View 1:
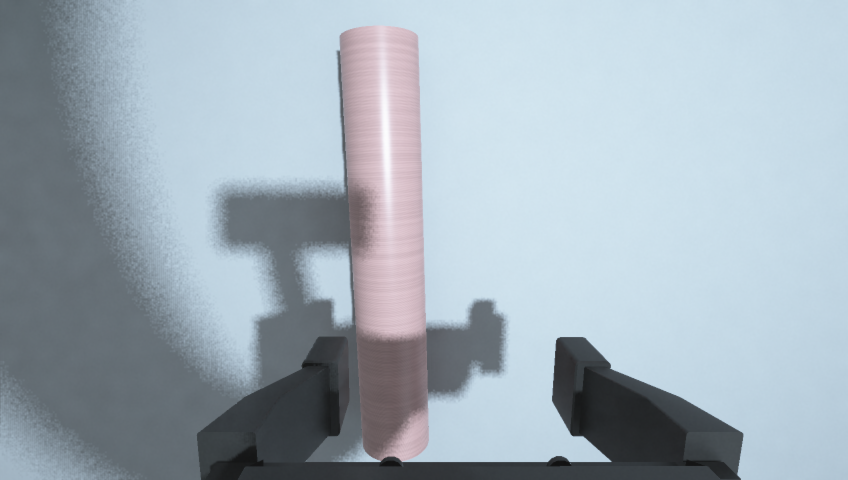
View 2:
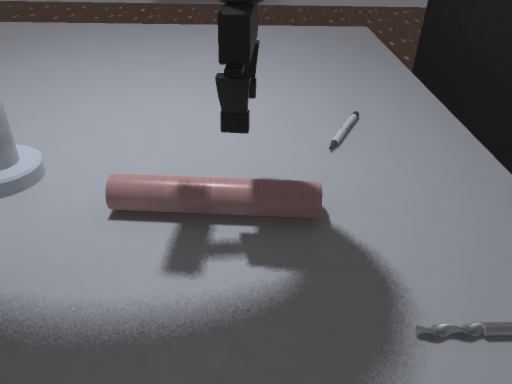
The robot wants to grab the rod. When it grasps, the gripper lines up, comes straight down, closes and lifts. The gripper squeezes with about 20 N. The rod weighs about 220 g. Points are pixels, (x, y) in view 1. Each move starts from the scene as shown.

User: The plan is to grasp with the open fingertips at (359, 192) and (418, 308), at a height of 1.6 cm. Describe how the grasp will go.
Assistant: A finger hits the rod on the way in.

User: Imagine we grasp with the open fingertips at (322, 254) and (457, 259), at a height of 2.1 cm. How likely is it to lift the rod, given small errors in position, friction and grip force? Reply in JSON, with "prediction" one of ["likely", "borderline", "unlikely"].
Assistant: {"prediction": "likely"}

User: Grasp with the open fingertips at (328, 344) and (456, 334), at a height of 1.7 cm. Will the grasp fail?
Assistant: No

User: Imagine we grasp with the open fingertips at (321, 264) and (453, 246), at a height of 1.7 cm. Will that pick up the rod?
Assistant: Yes

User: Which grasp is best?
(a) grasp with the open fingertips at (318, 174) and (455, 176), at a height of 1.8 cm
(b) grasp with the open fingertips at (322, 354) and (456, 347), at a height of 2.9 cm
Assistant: (a)

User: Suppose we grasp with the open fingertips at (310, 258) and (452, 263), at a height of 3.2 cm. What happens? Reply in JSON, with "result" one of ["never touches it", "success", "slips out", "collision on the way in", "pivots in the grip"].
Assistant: {"result": "slips out"}

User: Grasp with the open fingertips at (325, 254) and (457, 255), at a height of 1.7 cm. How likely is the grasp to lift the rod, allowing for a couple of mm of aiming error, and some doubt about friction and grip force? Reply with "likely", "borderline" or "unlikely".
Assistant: likely

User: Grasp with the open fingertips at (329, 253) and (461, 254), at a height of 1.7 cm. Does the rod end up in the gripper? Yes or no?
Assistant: Yes
